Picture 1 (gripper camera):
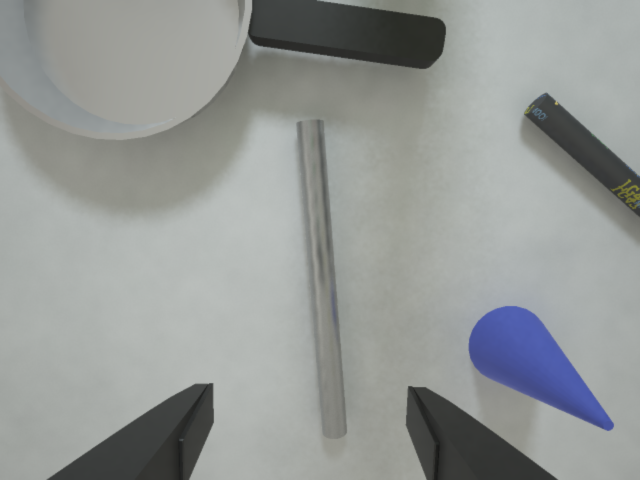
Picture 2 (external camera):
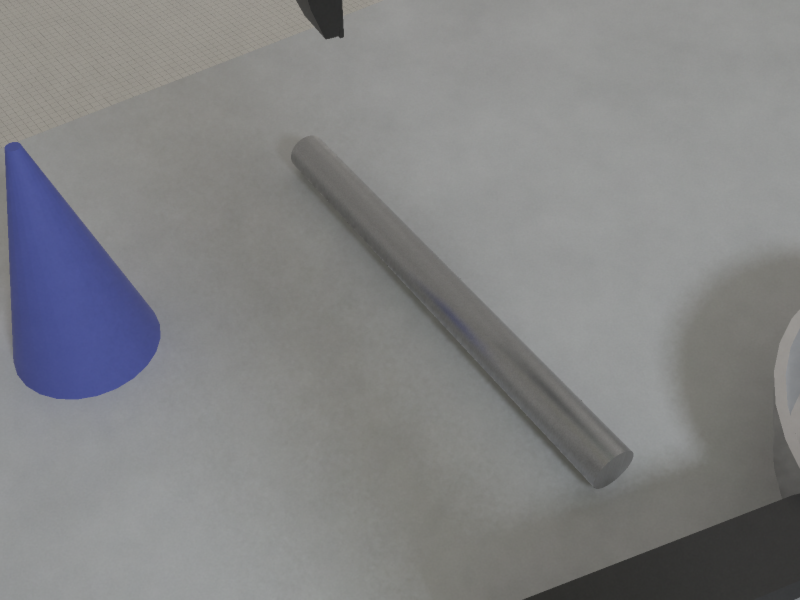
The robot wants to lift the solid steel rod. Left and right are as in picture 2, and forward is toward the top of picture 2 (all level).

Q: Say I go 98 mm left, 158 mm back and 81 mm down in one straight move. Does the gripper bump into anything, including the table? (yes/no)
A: no
